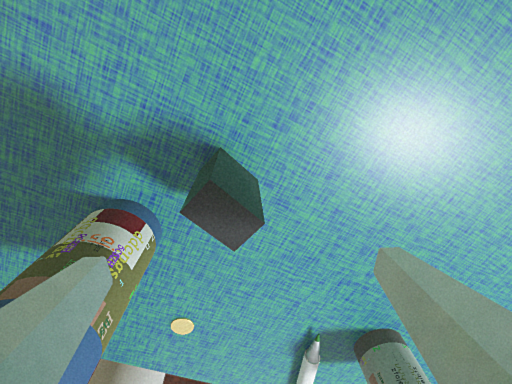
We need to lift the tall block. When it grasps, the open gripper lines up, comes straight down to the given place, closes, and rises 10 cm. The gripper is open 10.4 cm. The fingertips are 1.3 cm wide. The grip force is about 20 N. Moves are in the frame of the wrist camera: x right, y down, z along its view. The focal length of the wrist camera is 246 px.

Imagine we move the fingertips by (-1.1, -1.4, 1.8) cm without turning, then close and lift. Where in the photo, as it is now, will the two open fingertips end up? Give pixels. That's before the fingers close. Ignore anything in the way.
(108, 225) and (332, 219)

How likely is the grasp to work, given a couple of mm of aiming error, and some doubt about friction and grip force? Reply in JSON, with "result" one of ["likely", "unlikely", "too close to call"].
{"result": "unlikely"}

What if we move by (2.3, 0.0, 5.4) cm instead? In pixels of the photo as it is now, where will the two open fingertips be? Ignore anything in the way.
(201, 240) and (370, 235)

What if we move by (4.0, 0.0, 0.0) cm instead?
(215, 268) and (476, 259)

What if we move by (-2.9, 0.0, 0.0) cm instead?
(31, 269) and (302, 259)

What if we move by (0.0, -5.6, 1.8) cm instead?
(132, 133) and (357, 131)
